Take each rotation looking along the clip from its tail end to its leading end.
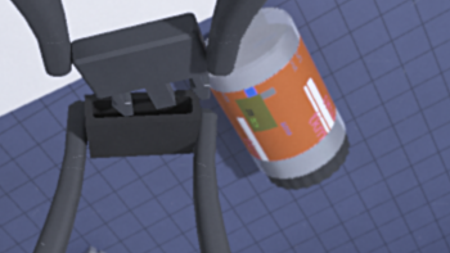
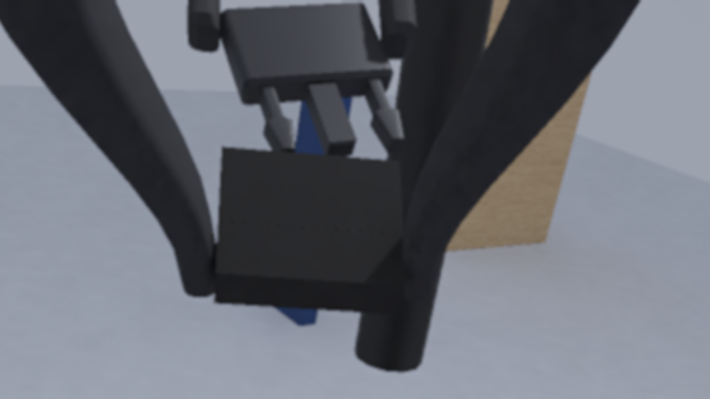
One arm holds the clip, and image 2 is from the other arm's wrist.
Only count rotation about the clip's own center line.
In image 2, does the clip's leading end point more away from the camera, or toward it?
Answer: Toward
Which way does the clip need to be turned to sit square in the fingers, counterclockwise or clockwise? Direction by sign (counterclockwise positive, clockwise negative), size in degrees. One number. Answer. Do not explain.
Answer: -6
